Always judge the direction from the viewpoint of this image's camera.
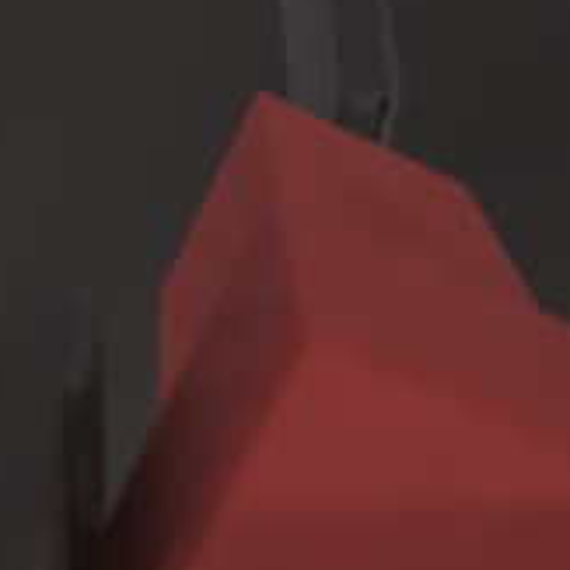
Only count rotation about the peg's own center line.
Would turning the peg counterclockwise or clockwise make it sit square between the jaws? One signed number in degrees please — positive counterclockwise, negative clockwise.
25

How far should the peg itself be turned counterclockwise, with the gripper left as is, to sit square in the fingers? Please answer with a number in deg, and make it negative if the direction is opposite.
25
